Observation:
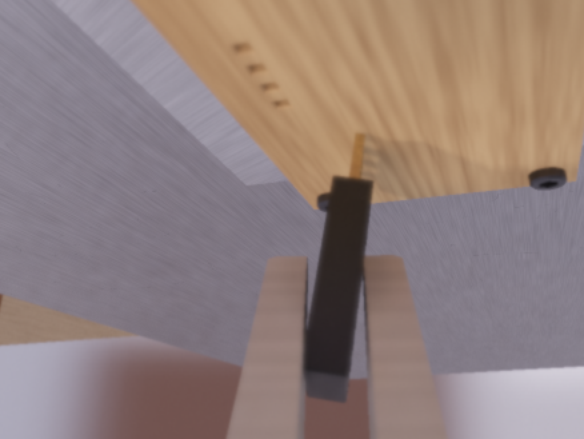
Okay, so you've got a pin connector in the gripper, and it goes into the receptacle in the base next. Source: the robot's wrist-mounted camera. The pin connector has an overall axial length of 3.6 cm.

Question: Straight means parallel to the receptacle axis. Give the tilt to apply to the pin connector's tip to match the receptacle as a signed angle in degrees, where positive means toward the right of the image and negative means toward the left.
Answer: -9.8°
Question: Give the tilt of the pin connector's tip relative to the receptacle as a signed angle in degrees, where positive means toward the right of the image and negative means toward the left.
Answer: +9.8°
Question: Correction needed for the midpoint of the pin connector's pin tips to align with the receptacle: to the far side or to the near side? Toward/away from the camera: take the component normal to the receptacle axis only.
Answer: Near side
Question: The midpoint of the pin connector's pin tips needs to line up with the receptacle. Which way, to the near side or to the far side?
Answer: Near side
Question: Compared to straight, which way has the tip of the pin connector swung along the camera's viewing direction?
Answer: Away from the camera
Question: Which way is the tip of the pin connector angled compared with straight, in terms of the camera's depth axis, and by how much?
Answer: Away from the camera, 3.9°
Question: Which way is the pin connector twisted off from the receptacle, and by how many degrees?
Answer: Clockwise, 14.5°
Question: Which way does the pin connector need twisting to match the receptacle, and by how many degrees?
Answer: Counterclockwise, 14.5°
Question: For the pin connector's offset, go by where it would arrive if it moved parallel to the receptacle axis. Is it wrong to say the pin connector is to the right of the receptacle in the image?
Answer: No
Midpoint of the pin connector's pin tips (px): [358, 158]
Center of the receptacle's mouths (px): [263, 79]
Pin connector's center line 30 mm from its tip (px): [331, 345]
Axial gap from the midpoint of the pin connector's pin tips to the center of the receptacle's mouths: 0.9 mm
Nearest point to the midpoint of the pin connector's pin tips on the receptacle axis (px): [263, 84]
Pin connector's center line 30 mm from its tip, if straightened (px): [366, 350]
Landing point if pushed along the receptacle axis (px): [358, 153]
